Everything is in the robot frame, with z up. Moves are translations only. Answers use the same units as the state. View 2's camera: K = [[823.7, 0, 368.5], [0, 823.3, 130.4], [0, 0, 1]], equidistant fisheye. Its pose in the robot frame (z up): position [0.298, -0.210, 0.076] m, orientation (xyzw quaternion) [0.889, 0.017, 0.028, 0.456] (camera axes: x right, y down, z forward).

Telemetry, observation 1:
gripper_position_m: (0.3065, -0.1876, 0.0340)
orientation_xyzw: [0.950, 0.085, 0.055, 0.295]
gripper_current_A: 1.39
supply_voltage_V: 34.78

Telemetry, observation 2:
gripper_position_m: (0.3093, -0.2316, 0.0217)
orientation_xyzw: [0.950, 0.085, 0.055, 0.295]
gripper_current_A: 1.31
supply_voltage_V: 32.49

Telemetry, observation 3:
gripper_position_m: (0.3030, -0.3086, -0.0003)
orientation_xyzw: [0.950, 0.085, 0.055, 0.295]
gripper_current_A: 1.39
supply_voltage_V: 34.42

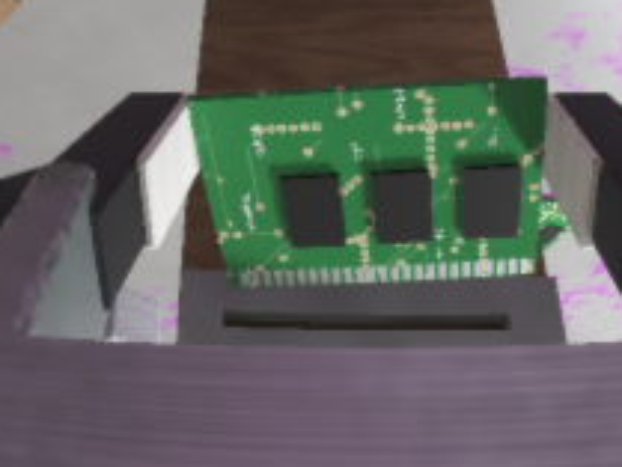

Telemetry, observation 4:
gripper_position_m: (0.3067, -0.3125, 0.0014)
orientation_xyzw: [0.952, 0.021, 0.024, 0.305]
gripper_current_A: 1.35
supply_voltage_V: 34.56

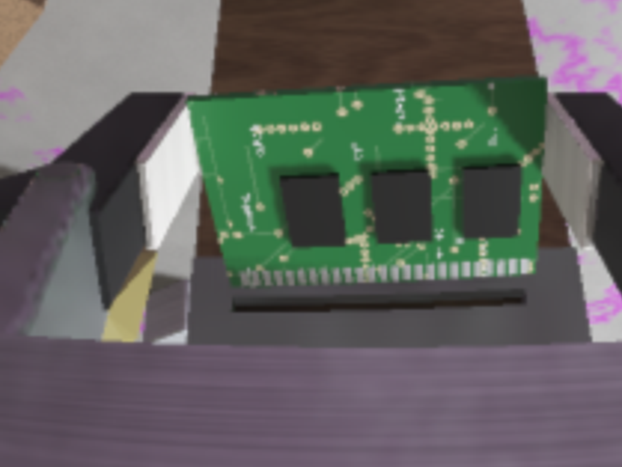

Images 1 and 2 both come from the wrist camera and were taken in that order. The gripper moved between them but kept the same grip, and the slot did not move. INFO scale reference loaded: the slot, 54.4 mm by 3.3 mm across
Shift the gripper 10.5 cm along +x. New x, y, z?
(0.4117, -0.3125, 0.0014)

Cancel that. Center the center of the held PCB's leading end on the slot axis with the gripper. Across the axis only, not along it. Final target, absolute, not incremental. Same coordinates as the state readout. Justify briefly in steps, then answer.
Now at (0.3067, -0.3125, 0.0014)
Move by (-0.0002, 0.0000, 0.0000)
x: 0.3067 - 0.0002 = 0.3065
y: -0.3125 + 0.0000 = -0.3125
z: 0.0014 + 0.0000 = 0.0014
Answer: (0.3065, -0.3125, 0.0014)
